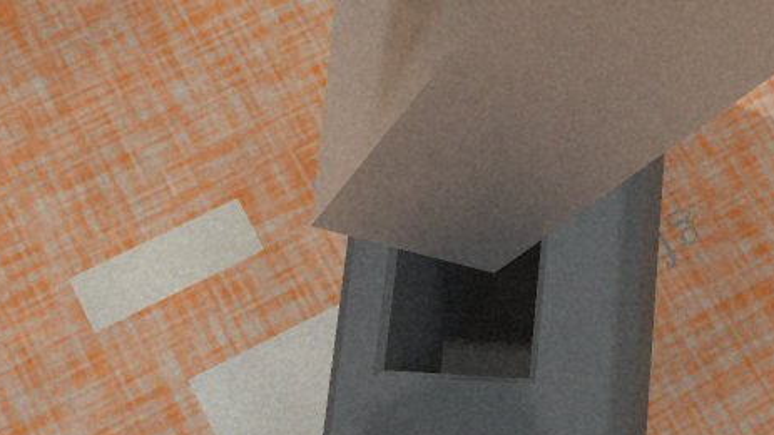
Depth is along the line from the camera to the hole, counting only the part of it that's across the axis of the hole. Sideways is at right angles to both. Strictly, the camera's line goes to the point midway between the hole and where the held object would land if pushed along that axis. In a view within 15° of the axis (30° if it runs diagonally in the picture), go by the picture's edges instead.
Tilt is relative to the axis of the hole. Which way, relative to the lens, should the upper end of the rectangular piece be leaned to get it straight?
Away from the lens

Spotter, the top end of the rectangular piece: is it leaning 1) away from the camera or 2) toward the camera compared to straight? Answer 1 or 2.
2

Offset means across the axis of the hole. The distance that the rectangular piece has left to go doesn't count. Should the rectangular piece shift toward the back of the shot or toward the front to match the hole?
Toward the back

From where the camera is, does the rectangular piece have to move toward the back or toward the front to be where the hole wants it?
back

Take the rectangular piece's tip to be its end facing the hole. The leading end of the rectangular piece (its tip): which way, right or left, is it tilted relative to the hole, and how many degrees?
Left, 29.2°

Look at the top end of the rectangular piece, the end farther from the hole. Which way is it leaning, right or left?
Right

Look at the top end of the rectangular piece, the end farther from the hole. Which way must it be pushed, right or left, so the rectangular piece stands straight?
Left

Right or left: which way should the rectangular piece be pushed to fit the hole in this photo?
It should be pushed to the left.

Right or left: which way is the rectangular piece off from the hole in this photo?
It's off to the right.
